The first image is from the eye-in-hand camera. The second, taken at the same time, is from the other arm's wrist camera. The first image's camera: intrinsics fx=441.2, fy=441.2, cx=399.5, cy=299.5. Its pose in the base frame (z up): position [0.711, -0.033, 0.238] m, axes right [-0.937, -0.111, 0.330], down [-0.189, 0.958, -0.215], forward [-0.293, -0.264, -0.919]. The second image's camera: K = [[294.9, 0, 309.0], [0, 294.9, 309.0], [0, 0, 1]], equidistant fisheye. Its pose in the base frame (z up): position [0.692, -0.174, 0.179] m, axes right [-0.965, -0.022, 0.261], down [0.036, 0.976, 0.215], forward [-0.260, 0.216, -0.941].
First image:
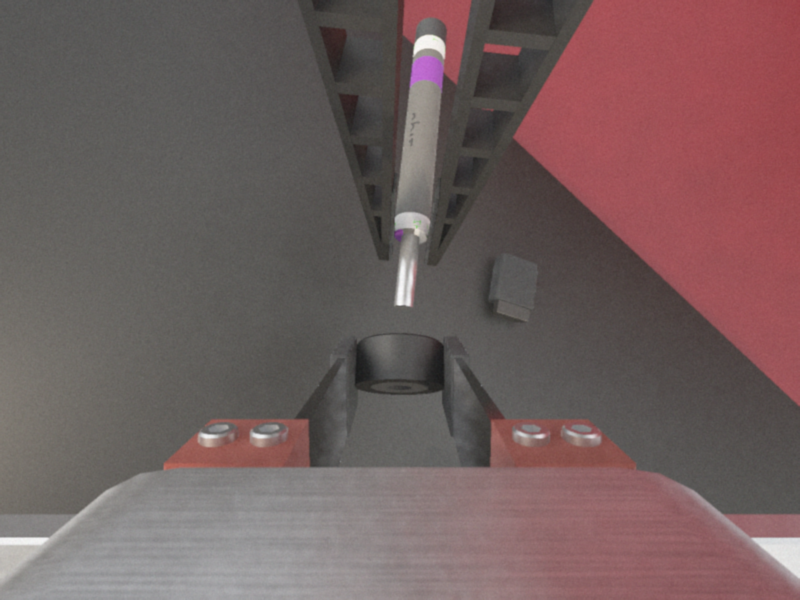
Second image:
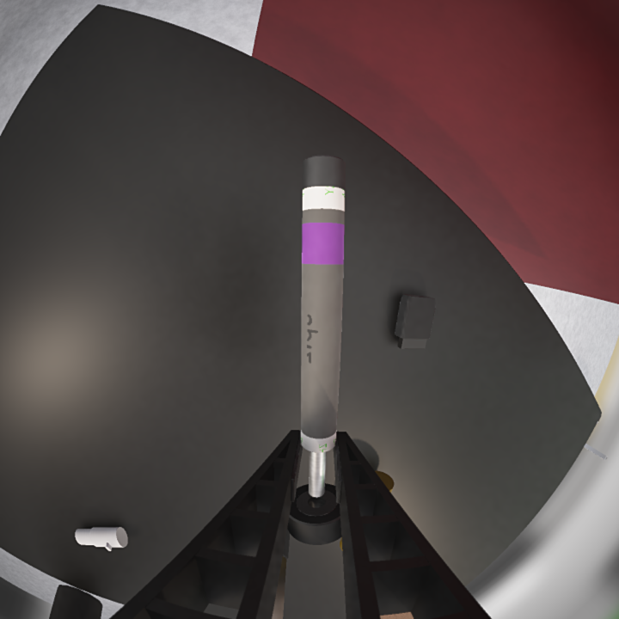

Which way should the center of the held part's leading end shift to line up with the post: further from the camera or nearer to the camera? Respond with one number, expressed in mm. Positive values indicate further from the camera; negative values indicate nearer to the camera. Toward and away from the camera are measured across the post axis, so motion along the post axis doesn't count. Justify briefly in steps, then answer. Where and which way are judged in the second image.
The second image: leading end at (316, 501), post at (316, 491)
The first image: leading end at (400, 345), post at (403, 307)
Let g be the gap along the axis, d the offset away from the second image's camera, and s the offset to the right in the second image
s ≈ 0.3 mm
In the second image it looks 5.1 mm out along the axis: 0.7 g - 0.72 d = 5.1
In the first image it looks 13.6 mm out along the axis: 0.96 g + 0.28 d = 13.6
Solving: g = 12.6 mm, d = 5.2 mm
Final answer: -5.2
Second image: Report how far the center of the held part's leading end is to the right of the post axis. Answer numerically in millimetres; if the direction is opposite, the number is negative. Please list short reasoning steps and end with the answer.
Leading end at (316, 501), post at (316, 491)
Gap along the axis ≈ 12.7 mm
Pushed straight on, it lands at (317, 483)
Its miss has a component of 0.6 px to the right
Scale that way ≈ 2.26 px/mm
Offset = 0.6 / 2.26 = 0.3 mm
Final answer: 0.3
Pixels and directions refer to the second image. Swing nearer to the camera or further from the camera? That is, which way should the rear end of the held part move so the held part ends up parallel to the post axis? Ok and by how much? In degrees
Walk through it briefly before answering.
Leading end at (316, 501)
10 mm back along its center line: (317, 515)
If it were straight, that would be at (316, 514)
The difference has a component of 1.0 px nearer to the camera
At about 1.45 px/mm, that's 1.0 / 1.45 = 0.7 mm
Its rear end leans asin(0.7 / 10) = 4° that way, so its leading end points further from the camera
Final answer: 4° further
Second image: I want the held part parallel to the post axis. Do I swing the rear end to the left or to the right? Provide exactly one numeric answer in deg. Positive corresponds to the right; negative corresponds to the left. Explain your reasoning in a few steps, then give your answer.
Leading end at (316, 501)
10 mm back along its center line: (317, 515)
If it were straight, that would be at (316, 514)
The difference has a component of 1.6 px to the right
At about 2.04 px/mm, that's 1.6 / 2.04 = 0.8 mm
Its rear end leans asin(0.8 / 10) = 5° that way, so its leading end points to the left
Final answer: -5
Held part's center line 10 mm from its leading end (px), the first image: (399, 372)
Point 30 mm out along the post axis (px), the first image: (395, 391)
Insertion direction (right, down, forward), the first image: [0.10, -0.95, 0.30]
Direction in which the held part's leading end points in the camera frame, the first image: [0.02, -0.93, 0.36]
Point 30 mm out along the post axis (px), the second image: (314, 530)
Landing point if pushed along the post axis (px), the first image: (403, 311)
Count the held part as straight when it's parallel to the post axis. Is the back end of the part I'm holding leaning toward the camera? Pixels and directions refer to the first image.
Yes.
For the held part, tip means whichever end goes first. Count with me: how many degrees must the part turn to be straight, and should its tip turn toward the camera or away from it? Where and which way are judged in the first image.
4 degrees, toward the camera.
